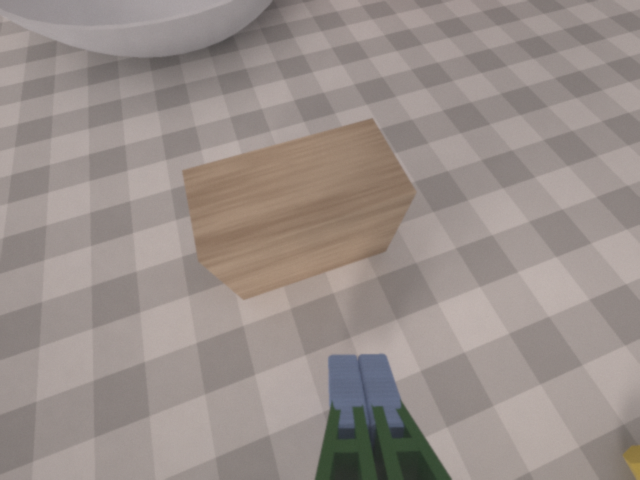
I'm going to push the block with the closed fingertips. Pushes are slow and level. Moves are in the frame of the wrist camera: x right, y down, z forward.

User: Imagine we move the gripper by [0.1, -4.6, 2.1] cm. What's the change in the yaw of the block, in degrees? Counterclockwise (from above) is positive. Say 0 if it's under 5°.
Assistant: 27

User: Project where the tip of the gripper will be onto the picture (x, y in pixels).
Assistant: [351, 228]

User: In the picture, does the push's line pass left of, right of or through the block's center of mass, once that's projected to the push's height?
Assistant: Right of it

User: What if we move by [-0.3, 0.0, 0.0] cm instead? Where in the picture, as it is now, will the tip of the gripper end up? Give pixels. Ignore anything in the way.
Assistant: [347, 373]

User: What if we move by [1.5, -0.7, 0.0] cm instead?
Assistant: [404, 350]
